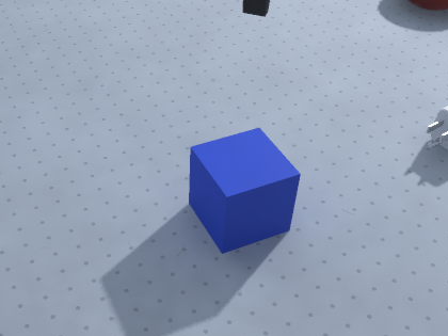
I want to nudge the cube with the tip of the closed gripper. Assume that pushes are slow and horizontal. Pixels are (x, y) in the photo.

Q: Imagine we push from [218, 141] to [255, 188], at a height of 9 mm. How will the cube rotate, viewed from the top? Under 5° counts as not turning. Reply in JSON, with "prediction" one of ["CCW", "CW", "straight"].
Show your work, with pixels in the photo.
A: In the photo, it goes mostly down.
The center of mass is at [241, 189]. Projected to the push's height, it's at [239, 207].
The push's line passes right of the center of mass.
Pushing down, right of the center of mass, turns it clockwise.
Answer: {"prediction": "CW"}
